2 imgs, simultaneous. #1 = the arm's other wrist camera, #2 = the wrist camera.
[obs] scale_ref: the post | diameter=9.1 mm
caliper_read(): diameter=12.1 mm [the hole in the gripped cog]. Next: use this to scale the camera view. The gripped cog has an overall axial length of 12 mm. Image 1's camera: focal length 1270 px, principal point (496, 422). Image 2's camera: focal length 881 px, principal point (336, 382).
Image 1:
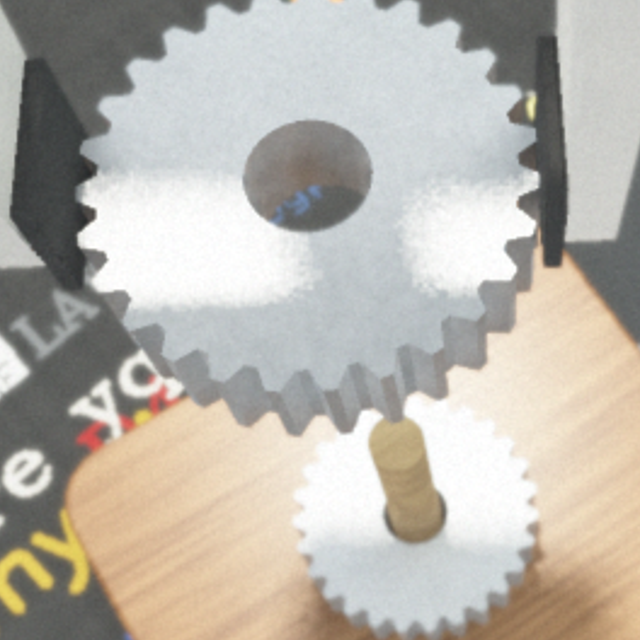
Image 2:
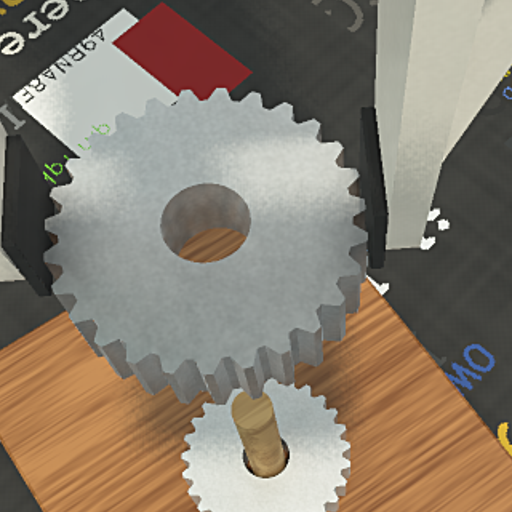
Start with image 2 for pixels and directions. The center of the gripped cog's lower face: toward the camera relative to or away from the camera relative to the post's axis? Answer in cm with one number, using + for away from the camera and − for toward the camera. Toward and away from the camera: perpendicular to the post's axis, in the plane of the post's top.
0.0
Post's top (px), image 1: (396, 441)
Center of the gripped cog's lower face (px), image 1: (325, 236)
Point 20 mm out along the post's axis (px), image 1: (382, 392)
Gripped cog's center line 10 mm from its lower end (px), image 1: (310, 185)
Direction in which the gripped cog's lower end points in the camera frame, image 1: [0.01, 0.34, 0.94]
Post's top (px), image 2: (251, 408)
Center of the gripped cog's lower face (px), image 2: (217, 264)
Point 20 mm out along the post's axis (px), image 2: (242, 376)
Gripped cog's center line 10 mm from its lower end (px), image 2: (207, 229)
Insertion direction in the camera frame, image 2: [0.00, 0.34, 0.94]
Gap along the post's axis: 6.5 cm
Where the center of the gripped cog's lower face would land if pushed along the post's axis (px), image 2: (257, 405)
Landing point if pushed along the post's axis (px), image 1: (387, 445)
